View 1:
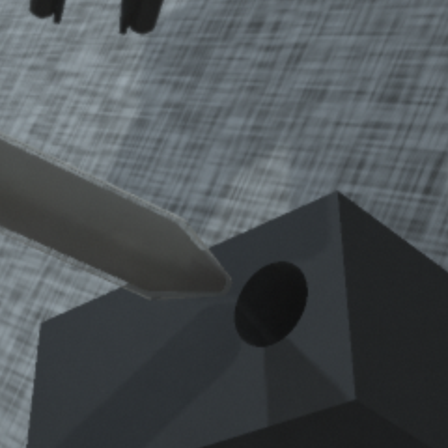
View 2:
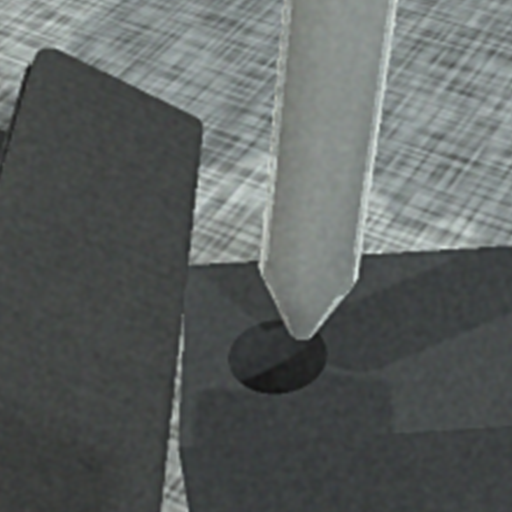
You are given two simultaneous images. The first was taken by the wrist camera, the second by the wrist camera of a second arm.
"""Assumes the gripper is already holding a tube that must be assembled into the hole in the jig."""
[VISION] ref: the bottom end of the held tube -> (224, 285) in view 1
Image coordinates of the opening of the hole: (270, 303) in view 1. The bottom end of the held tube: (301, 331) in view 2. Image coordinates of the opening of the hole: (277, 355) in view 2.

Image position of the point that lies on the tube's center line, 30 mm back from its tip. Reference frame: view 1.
(31, 196)
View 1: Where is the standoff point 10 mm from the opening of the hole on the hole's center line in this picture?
(217, 268)
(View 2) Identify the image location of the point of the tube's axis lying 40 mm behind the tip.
(335, 41)
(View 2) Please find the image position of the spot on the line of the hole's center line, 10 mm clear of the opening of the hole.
(272, 296)
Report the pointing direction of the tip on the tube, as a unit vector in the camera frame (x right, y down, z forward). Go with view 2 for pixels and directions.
[-0.10, 0.80, 0.59]
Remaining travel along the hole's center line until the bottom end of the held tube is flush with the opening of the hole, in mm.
5.1 mm
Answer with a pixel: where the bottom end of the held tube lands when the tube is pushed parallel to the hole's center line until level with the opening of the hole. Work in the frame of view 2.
(303, 361)
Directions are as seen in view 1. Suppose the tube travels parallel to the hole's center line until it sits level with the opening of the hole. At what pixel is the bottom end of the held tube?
(251, 302)
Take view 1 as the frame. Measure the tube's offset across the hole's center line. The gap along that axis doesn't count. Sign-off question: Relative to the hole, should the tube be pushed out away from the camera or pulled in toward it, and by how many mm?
In toward the camera, 3.0 mm
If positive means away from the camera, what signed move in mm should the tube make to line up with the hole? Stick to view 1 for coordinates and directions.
-3.0 mm
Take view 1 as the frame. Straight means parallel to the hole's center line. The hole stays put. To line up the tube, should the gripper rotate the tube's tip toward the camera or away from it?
Rotate the tip 4.2° away from the camera.
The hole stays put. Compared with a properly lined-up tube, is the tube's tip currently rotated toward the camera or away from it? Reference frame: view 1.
The tip is rotated 4.2° toward the camera.
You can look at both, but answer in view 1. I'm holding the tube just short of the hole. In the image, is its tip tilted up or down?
Up
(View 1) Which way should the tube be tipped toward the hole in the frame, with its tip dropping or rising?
dropping
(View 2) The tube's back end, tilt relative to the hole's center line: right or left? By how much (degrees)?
Right, 8.0 degrees
